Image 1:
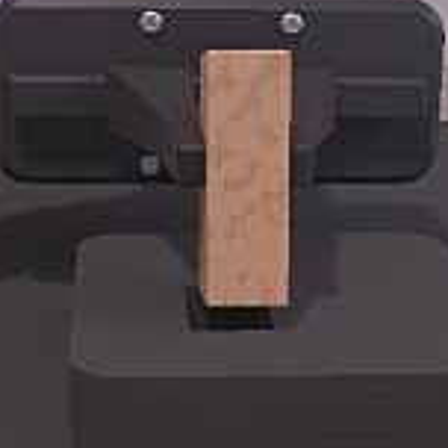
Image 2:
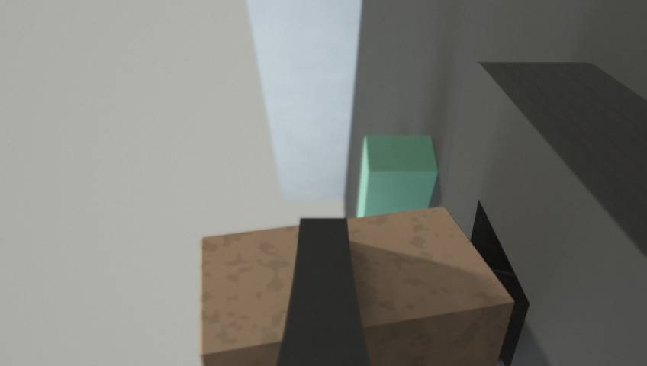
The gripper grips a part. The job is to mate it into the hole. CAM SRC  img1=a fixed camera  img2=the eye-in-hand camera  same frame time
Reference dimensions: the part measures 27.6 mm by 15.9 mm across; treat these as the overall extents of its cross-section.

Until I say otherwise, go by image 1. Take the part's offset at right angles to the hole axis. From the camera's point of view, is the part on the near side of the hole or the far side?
The near side.
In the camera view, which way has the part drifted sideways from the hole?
To the right
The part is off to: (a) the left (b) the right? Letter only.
b
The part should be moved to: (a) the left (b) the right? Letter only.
a
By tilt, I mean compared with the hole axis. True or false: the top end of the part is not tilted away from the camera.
False
